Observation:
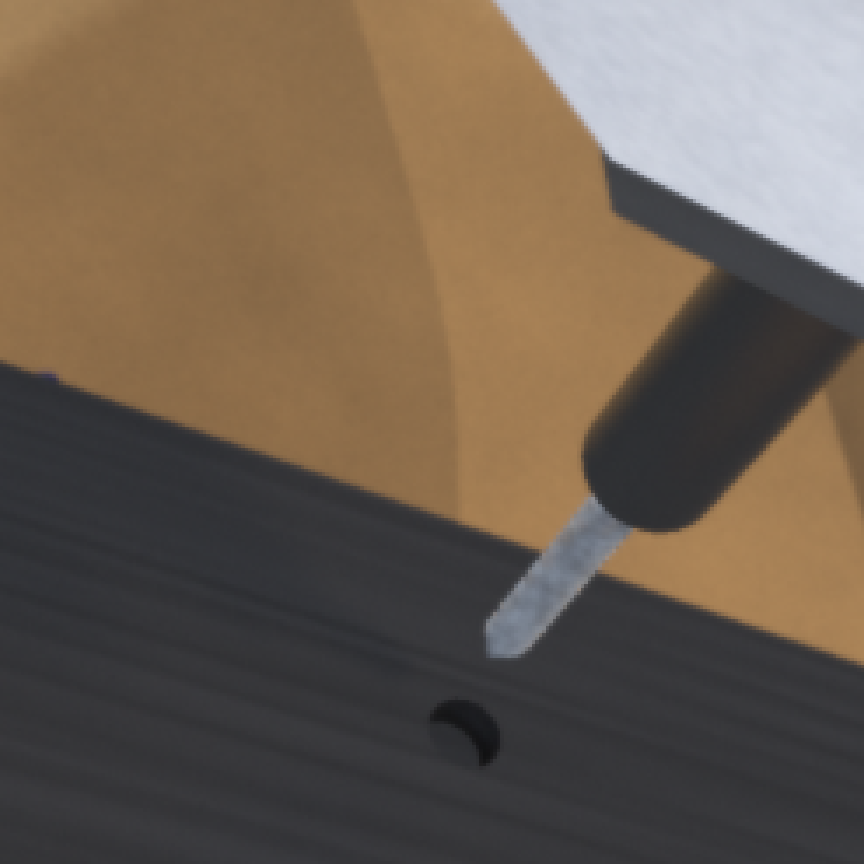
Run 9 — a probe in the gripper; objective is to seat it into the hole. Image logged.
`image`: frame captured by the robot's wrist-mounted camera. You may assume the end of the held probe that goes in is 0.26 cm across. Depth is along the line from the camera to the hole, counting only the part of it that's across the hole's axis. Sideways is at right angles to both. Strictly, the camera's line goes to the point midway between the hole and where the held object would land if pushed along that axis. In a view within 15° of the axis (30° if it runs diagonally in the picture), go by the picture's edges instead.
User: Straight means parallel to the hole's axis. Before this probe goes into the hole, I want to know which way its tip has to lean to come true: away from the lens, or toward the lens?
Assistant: Toward the lens

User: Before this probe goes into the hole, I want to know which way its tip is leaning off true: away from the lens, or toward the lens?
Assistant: Away from the lens

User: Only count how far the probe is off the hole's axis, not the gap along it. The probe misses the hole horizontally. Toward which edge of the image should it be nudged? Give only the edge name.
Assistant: right

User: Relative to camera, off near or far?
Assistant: Near

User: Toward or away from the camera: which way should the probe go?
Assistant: Away from the camera

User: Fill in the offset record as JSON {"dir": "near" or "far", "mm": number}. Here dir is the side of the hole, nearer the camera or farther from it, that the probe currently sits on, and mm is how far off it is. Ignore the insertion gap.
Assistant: {"dir": "near", "mm": 1.3}
